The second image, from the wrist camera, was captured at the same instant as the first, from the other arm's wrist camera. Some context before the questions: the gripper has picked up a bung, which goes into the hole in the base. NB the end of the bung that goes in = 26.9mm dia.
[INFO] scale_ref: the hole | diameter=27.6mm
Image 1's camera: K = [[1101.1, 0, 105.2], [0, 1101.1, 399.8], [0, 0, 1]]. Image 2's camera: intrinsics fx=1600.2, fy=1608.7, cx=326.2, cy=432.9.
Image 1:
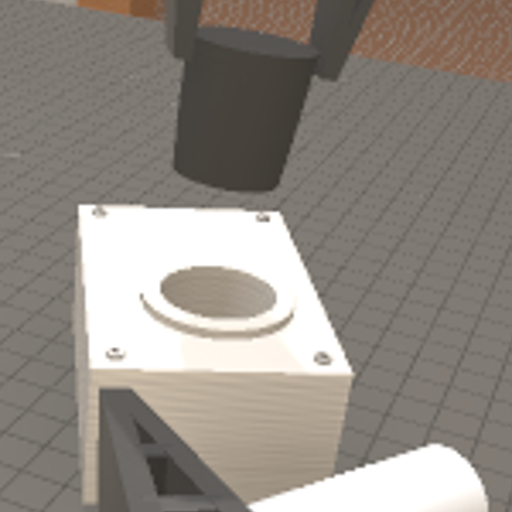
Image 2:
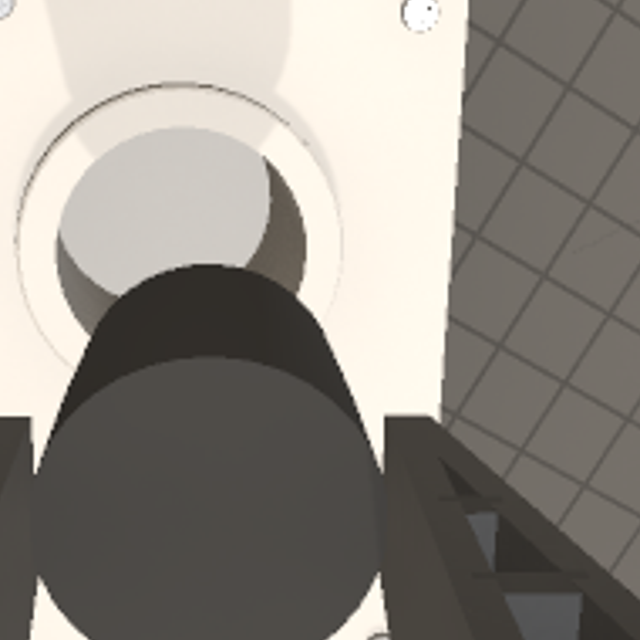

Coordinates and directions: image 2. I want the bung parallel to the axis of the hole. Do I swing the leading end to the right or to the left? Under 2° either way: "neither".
Left
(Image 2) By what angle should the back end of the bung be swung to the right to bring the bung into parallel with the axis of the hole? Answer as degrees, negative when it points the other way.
6.6
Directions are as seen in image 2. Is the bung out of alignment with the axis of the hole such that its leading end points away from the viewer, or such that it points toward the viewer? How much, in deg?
Toward, 1.8°
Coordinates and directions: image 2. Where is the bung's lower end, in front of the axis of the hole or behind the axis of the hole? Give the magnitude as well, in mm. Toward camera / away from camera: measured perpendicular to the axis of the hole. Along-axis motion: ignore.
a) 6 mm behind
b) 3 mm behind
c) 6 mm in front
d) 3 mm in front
a
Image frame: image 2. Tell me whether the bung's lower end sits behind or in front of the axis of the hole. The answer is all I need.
Behind
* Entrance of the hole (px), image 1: [218, 291]
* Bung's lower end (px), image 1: [225, 174]
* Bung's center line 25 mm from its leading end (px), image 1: [249, 62]
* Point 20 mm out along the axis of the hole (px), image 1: [228, 212]
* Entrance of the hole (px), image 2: [182, 253]
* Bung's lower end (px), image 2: [209, 386]
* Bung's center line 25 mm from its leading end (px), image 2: [209, 500]
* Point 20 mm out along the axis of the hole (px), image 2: [200, 301]
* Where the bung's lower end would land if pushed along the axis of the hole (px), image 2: [185, 313]
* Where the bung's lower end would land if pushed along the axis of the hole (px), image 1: [213, 279]
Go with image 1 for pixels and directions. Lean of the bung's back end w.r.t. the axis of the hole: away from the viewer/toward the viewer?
Away
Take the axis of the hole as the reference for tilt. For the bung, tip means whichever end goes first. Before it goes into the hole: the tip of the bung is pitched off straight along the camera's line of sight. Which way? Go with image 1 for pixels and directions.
Toward the lens
